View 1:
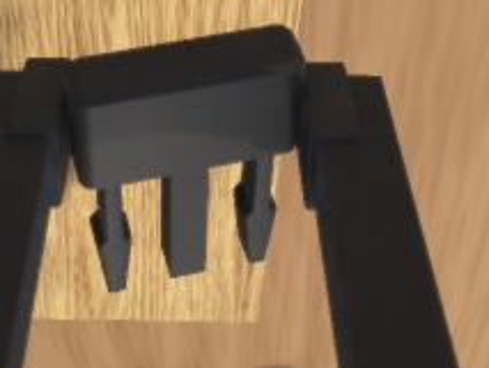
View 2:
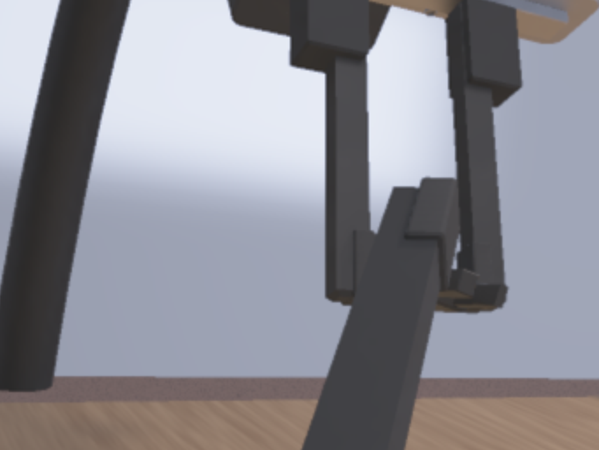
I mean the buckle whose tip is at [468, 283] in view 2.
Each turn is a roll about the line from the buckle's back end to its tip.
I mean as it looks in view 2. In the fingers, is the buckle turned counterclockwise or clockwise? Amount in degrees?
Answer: Clockwise, 15.1°
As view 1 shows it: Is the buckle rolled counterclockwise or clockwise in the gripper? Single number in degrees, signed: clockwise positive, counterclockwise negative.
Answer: -15.1
